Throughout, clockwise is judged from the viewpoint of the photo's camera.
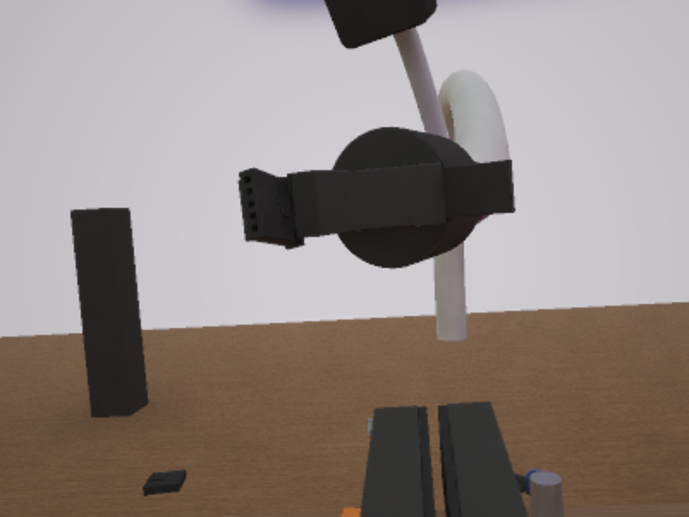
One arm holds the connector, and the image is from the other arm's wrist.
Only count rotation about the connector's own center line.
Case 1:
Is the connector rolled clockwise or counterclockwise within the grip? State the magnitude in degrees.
Counterclockwise, 10°
